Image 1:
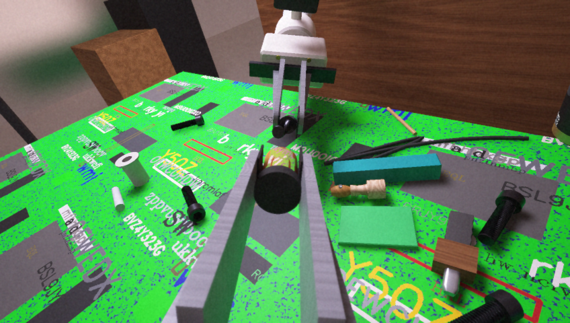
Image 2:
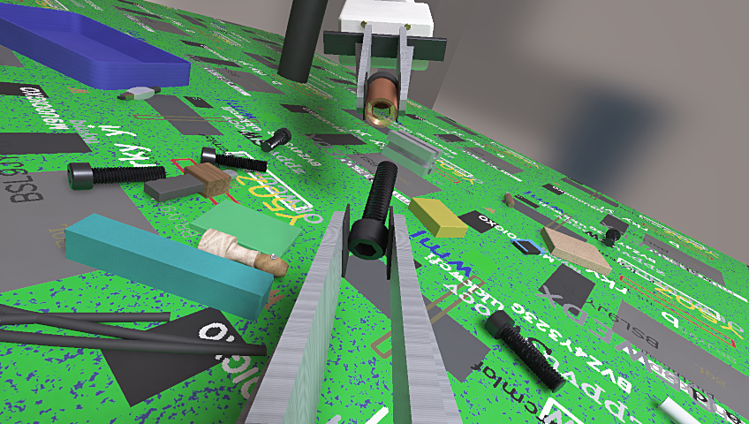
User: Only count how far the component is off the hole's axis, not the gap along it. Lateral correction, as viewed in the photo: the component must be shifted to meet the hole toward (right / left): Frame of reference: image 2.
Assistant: Left

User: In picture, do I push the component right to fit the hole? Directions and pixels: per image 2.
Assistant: No

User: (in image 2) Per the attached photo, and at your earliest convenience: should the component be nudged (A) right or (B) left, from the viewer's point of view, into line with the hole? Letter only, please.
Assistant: B

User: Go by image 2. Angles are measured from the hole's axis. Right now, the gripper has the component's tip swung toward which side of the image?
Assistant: Right

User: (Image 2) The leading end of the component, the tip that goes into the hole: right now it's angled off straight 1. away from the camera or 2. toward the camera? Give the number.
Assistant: 2

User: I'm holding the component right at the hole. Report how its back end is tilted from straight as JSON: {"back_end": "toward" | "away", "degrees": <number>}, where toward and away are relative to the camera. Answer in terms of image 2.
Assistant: {"back_end": "away", "degrees": 7}

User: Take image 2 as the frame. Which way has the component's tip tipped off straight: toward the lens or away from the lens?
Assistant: Toward the lens, by 7°.
